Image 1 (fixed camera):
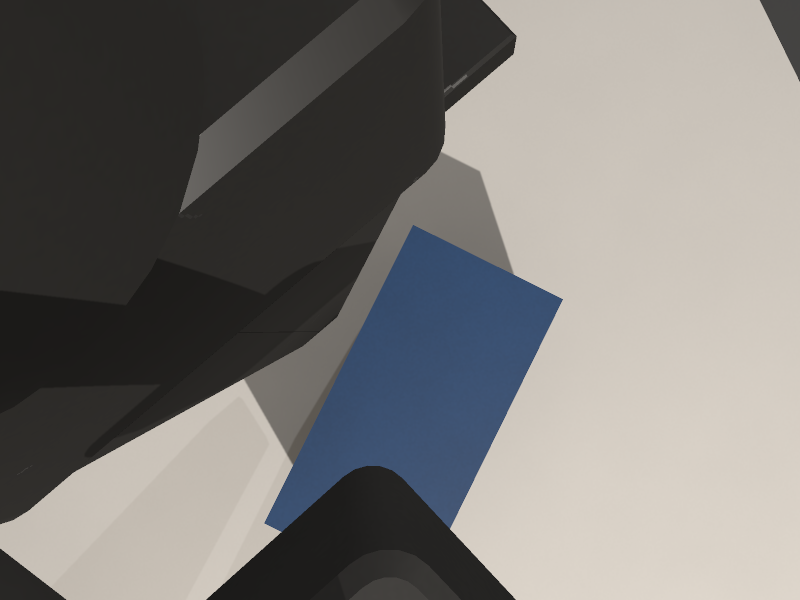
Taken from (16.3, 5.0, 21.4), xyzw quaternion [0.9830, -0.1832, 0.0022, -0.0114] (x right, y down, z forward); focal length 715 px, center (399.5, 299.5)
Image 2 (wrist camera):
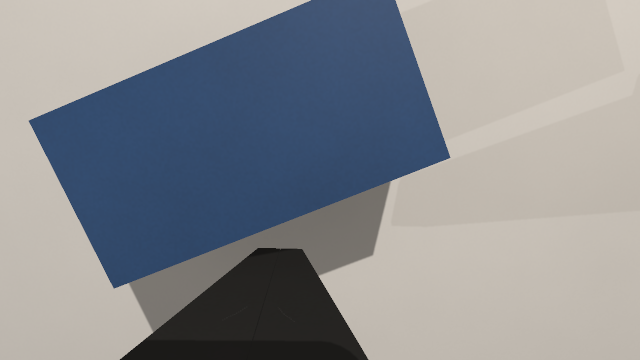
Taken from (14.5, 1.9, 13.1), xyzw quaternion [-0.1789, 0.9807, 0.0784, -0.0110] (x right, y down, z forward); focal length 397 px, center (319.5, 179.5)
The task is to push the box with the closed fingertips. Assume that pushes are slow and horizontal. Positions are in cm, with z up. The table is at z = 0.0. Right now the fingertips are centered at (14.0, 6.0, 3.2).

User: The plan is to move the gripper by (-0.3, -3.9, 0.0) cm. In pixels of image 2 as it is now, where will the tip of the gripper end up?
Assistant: (345, 135)

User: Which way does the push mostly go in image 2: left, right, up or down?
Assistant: up

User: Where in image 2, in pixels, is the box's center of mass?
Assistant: (260, 133)

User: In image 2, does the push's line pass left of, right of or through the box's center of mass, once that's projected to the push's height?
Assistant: Right of it

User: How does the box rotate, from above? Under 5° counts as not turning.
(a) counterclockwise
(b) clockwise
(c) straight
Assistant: a

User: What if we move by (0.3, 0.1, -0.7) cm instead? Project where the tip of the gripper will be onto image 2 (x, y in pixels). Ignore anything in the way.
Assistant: (273, 261)

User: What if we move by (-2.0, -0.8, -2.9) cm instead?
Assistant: (353, 237)
